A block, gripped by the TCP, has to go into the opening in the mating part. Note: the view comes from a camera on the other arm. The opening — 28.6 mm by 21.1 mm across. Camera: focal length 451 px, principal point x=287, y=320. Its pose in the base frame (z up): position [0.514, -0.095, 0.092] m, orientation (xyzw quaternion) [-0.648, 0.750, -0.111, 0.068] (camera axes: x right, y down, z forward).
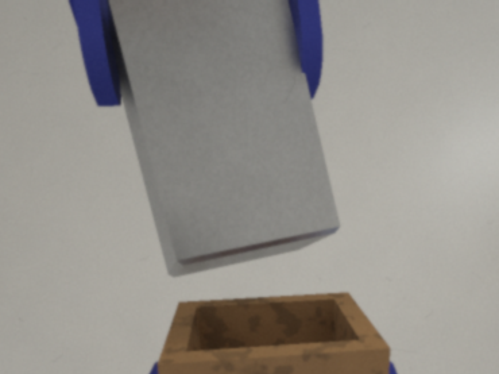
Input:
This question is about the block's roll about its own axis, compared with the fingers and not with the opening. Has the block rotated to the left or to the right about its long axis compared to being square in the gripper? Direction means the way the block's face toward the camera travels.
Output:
right

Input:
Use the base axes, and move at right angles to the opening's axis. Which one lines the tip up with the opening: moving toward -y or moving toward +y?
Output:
-y

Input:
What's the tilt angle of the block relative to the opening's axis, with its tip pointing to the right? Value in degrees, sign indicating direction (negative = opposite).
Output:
11.2

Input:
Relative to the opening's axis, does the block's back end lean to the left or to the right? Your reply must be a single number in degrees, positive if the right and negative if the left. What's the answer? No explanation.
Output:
-11.2

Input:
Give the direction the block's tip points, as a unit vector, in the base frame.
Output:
[-0.95, -0.11, -0.30]

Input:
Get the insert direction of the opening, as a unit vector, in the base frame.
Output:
[-0.80, 0.07, -0.59]

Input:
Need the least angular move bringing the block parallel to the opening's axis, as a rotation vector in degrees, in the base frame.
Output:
[5, -19, -9]

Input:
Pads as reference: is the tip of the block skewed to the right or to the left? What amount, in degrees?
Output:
right, 7.1 degrees

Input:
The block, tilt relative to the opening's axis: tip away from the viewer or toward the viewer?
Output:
toward

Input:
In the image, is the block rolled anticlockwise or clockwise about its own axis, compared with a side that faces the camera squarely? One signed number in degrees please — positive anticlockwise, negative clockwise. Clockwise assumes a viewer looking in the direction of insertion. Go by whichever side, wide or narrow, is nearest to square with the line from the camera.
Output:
15.1

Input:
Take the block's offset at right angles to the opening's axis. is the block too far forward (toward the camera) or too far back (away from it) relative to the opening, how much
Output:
too far back, 3 mm

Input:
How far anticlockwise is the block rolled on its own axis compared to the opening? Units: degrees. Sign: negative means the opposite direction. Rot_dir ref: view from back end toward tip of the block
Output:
14.8
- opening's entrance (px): x=269, y=321
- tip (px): x=249, y=256
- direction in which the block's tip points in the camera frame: [0.24, 0.97, 0.07]
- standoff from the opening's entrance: 12 mm
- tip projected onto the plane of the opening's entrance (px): x=253, y=317
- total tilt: 21.4 degrees
